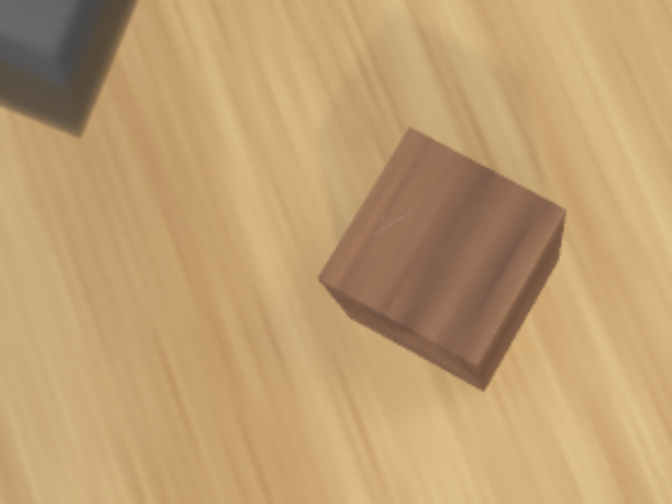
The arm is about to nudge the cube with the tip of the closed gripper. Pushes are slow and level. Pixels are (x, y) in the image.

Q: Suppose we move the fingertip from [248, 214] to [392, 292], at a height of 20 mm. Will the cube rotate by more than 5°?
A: Yes.
